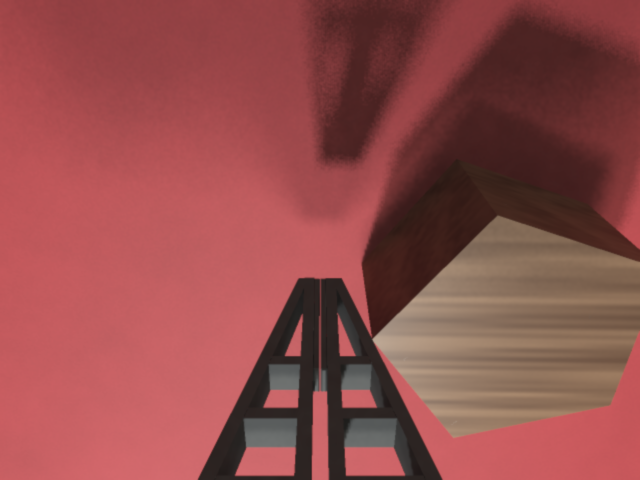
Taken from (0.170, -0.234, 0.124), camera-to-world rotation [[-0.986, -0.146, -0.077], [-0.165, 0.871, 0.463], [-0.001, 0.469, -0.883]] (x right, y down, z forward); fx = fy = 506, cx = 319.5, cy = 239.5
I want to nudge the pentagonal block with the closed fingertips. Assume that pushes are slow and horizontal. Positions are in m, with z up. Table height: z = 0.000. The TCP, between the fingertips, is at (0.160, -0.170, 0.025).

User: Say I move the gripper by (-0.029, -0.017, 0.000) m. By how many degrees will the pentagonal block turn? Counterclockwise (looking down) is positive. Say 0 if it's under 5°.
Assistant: -20

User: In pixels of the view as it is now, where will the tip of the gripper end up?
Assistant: (460, 243)

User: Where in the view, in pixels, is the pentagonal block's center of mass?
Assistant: (494, 298)

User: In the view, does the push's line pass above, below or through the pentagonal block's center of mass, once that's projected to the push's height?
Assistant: Above it
